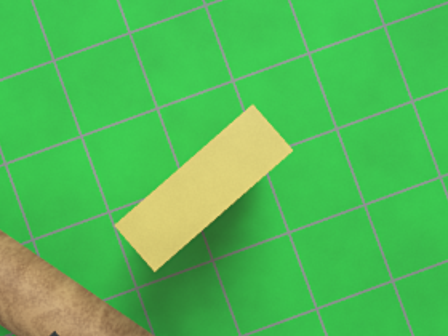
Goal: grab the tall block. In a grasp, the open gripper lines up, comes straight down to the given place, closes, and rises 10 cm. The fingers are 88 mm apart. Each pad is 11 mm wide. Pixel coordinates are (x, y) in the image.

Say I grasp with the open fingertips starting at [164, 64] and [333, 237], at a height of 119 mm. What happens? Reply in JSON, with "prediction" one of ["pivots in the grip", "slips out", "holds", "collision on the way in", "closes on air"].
{"prediction": "closes on air"}
